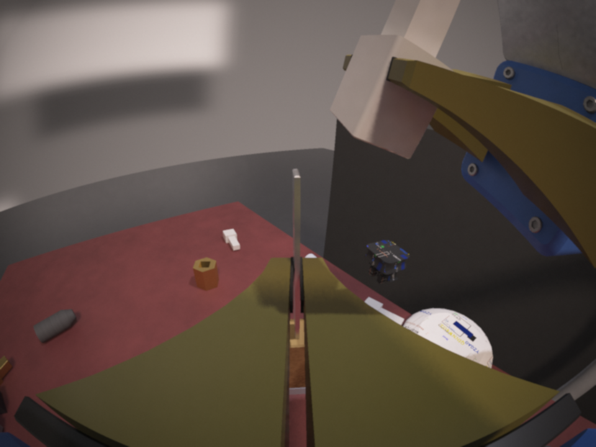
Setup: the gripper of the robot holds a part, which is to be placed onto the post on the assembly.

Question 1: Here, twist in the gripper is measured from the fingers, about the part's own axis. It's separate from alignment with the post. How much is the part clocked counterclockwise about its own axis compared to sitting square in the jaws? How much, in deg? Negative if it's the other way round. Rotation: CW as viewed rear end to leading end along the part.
0.0

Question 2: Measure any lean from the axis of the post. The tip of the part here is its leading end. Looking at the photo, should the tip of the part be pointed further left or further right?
It should be pointed further right.

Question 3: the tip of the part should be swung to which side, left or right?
right

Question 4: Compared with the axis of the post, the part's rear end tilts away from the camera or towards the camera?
towards

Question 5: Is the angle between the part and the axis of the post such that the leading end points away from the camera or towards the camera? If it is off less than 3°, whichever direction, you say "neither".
away

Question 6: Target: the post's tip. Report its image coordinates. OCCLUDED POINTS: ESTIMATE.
[296, 171]

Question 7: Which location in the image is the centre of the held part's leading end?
[366, 131]

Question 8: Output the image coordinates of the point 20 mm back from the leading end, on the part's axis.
[405, 47]

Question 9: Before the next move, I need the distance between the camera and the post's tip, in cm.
5.6 cm

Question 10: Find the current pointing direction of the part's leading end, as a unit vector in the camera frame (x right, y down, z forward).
[-0.32, 0.75, 0.58]

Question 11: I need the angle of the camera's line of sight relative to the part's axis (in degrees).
79.9

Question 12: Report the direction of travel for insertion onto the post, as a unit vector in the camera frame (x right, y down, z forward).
[0.00, 0.90, 0.44]

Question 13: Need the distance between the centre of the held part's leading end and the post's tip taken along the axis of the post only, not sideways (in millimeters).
10

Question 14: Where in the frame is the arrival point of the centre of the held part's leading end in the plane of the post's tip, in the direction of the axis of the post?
[363, 175]

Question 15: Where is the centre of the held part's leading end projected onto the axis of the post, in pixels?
[296, 128]
